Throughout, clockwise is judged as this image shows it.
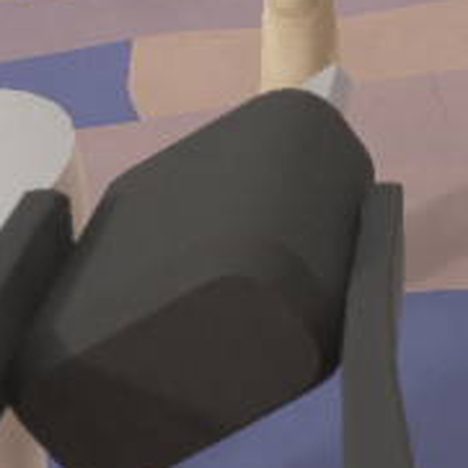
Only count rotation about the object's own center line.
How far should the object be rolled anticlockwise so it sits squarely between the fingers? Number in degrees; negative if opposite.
-32
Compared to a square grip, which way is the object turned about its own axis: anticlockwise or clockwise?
Anticlockwise
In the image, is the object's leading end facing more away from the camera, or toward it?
Away
